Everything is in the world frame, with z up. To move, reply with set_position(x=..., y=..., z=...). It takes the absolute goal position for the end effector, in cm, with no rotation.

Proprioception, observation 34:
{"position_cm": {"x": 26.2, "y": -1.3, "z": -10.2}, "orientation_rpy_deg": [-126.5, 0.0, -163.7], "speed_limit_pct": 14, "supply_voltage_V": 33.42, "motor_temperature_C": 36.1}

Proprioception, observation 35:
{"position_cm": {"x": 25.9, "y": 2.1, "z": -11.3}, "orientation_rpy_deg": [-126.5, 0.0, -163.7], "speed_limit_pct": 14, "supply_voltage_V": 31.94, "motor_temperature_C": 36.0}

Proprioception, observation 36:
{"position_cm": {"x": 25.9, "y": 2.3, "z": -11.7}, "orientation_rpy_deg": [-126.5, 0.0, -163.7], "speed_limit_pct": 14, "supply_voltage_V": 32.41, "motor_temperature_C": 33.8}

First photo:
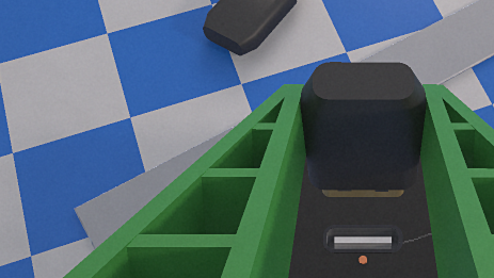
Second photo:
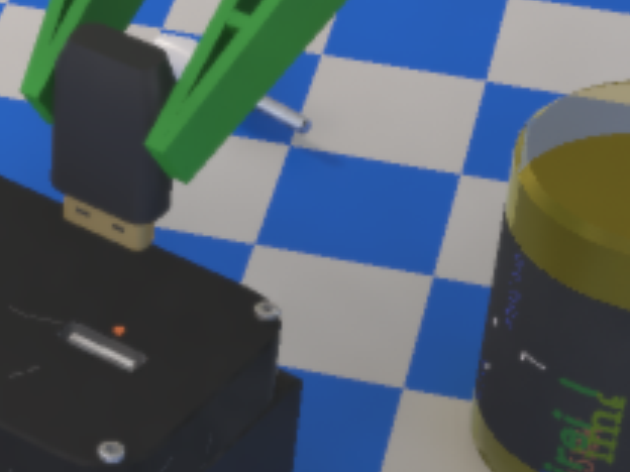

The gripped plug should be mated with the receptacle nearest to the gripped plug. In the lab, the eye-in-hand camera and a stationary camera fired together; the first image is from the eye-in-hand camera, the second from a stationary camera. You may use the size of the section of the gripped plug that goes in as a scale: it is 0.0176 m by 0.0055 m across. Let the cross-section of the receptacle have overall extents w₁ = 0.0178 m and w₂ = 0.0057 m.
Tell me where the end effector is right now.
{"x": 25.9, "y": 2.3, "z": -11.7}
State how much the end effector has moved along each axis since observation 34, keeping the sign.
{"x": -0.3, "y": 3.6, "z": -1.5}
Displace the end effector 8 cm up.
set_position(x=25.9, y=2.3, z=-3.7)
